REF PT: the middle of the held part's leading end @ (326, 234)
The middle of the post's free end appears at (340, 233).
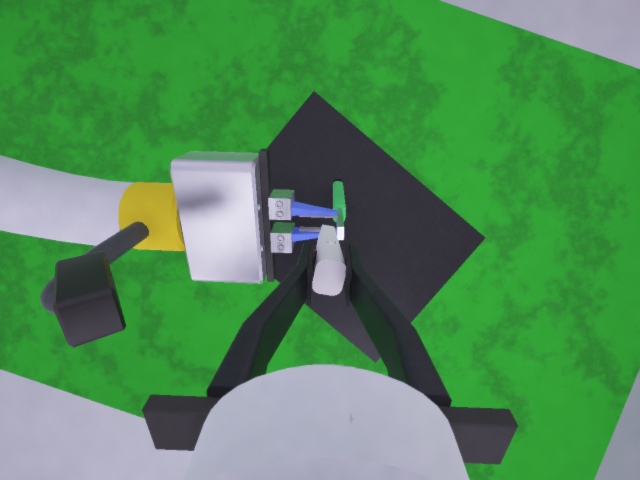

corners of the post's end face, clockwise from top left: (337, 226), (344, 227), (343, 239), (337, 239)
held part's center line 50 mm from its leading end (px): (328, 268)
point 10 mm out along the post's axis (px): (341, 239)
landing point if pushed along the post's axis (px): (326, 234)
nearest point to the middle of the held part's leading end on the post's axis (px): (340, 234)
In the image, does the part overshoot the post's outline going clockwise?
Yes.
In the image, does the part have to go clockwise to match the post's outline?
No.
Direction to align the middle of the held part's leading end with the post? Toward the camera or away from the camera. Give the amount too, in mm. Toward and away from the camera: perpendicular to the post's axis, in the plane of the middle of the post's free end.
toward, 0.3 mm
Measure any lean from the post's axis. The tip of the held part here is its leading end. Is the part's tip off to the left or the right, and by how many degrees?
The left, 2.4°
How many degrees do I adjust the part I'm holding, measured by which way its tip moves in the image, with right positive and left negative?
2.4°
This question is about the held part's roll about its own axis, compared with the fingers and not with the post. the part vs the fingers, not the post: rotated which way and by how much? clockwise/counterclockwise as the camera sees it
clockwise, 9.7°
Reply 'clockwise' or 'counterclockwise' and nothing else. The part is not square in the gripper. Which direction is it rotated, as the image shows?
clockwise
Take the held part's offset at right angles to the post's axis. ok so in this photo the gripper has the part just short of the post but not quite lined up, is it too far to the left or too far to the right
too far to the left
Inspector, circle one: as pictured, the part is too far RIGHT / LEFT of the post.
Left
